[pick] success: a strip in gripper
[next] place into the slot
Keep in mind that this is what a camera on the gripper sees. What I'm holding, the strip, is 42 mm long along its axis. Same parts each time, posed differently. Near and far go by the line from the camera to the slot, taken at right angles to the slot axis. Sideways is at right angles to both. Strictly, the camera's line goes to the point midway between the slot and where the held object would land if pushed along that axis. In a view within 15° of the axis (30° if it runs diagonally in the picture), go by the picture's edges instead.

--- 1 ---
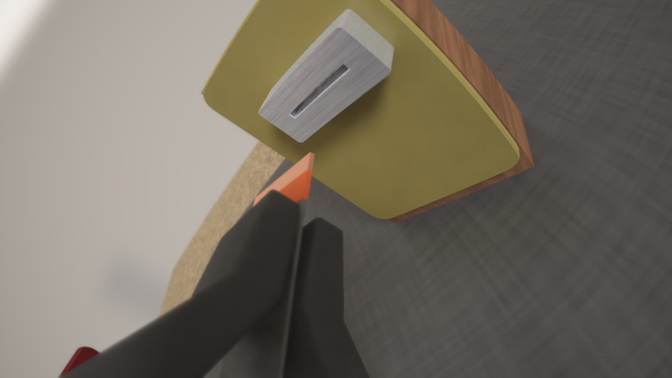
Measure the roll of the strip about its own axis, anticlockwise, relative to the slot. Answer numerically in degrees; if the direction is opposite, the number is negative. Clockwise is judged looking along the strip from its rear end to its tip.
0

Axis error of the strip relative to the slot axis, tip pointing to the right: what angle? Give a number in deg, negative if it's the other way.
-8

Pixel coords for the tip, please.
(281, 178)

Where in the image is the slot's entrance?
(316, 93)

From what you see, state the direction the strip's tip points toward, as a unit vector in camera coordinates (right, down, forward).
[0.09, -0.83, 0.56]

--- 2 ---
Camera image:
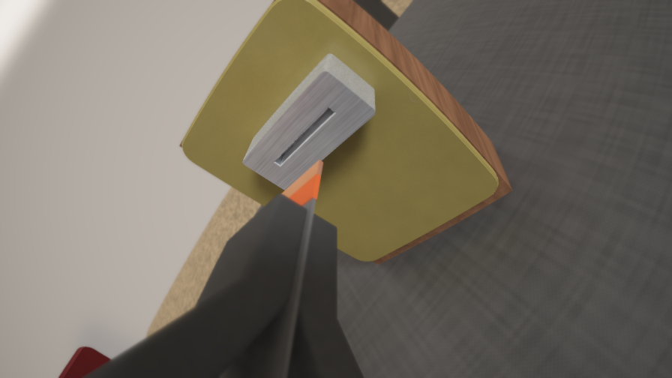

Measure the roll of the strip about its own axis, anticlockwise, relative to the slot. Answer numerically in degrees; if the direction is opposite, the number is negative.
0

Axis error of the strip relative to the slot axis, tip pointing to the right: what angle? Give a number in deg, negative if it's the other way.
0

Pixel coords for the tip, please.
(288, 189)

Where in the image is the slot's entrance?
(302, 139)

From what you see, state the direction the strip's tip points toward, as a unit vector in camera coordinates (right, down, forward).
[0.09, -0.70, 0.71]

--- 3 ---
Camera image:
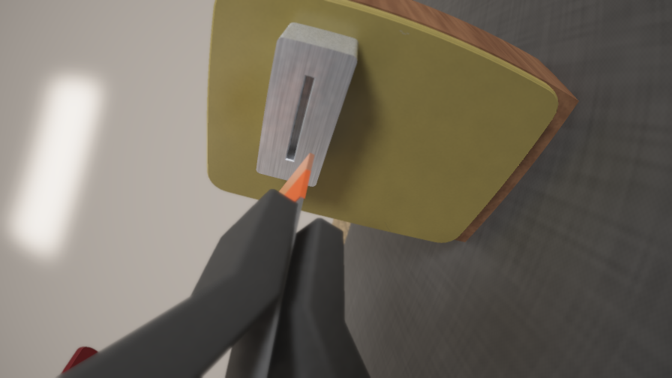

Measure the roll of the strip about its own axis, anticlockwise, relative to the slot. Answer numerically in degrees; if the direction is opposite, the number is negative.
-16

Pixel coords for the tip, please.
(288, 183)

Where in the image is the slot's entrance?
(298, 122)

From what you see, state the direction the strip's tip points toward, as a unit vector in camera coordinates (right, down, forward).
[0.13, -0.79, 0.60]

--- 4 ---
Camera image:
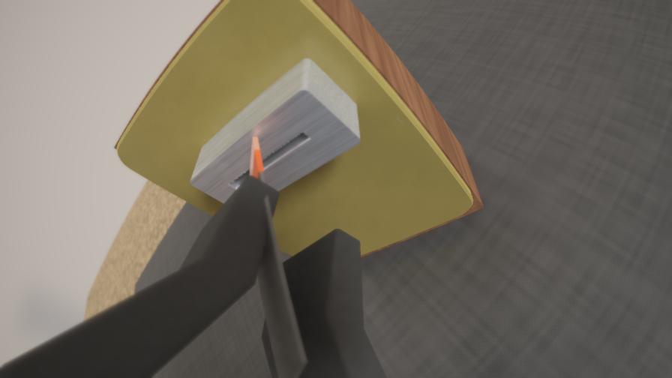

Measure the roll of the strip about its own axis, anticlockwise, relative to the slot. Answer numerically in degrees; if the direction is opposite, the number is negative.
36

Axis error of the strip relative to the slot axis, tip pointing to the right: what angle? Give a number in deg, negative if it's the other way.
-13

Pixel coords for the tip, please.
(251, 180)

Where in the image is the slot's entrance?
(265, 163)

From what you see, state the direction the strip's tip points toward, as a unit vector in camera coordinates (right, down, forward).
[-0.28, -0.69, 0.67]

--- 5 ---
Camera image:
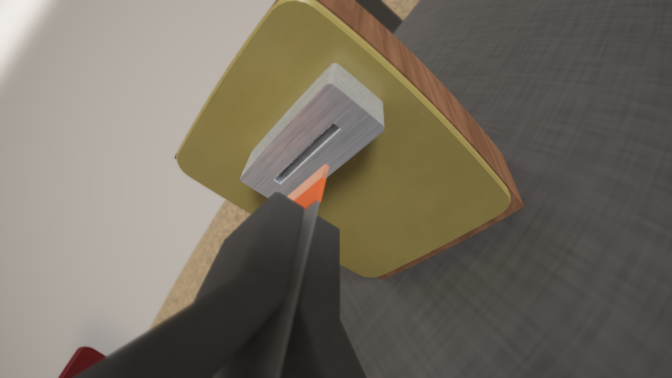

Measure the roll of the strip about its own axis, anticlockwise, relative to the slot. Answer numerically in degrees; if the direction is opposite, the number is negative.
0

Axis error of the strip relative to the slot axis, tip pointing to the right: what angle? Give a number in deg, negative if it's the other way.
3

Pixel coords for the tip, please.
(294, 193)

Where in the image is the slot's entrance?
(304, 156)

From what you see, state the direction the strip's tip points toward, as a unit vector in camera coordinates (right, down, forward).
[0.14, -0.67, 0.73]

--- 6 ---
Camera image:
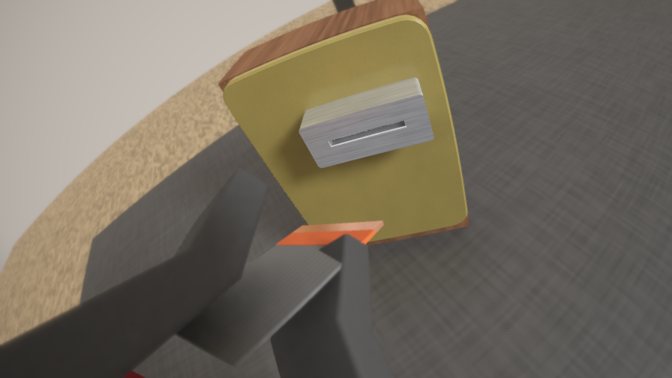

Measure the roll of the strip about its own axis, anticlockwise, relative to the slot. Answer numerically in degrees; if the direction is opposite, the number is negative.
5

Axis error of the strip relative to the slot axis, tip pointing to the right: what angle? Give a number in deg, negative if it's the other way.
27

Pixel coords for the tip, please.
(339, 225)

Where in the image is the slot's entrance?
(366, 134)

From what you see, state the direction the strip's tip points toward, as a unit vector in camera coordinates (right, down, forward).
[0.54, -0.35, 0.77]

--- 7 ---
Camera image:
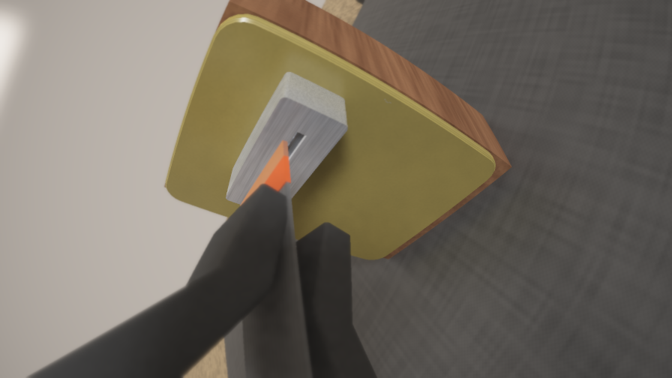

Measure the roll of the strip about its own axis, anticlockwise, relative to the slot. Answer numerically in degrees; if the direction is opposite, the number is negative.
-1

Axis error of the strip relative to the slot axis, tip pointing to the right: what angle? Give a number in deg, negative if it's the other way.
-8

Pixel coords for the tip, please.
(260, 176)

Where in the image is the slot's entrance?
(278, 167)

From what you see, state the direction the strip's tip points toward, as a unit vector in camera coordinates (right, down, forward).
[-0.15, -0.78, 0.60]

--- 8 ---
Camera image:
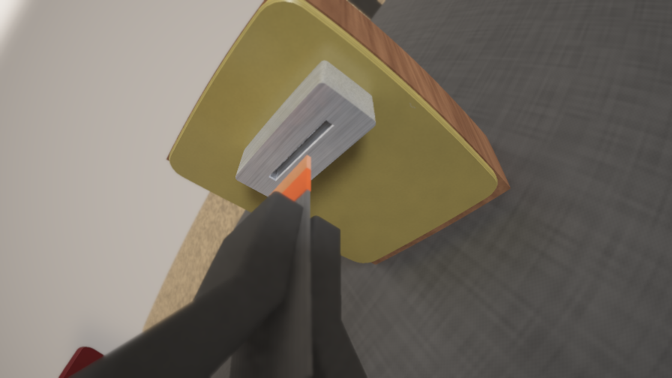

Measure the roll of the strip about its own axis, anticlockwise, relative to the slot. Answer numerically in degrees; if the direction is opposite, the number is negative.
0

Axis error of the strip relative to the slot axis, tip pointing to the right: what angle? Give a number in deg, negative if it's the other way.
-3

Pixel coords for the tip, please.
(277, 189)

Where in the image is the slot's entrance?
(298, 153)

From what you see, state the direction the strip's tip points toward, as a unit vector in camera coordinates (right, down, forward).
[-0.05, -0.67, 0.74]
